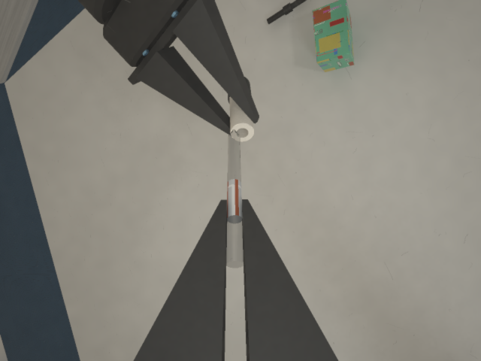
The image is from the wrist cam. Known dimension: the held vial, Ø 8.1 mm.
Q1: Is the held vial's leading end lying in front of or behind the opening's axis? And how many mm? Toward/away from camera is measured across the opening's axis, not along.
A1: 13 mm in front

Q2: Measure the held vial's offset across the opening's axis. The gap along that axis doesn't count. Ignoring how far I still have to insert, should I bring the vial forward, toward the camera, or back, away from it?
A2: I should bring it back.

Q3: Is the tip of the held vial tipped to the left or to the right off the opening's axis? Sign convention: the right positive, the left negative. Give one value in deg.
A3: 1.4

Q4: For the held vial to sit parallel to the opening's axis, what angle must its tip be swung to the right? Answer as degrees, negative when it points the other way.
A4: -1.4

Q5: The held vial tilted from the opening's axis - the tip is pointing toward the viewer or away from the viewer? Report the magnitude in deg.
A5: 1.1 degrees away

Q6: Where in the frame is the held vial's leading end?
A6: (233, 130)

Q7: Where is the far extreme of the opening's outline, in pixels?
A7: (242, 137)

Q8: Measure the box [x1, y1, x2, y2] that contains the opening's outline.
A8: [236, 128, 248, 137]

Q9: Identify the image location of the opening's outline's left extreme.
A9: (236, 133)

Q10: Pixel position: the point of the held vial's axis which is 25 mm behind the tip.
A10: (234, 155)

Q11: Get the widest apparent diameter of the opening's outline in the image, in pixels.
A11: 12

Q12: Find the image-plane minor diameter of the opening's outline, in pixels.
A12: 10

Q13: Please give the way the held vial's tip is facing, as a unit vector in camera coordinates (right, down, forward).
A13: [-0.02, -0.77, 0.64]

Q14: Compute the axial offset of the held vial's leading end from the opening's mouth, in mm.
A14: 12

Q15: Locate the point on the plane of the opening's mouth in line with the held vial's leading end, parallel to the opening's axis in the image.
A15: (233, 120)

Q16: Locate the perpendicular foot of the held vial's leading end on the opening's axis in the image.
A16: (243, 143)

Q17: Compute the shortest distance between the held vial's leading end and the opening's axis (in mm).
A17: 14
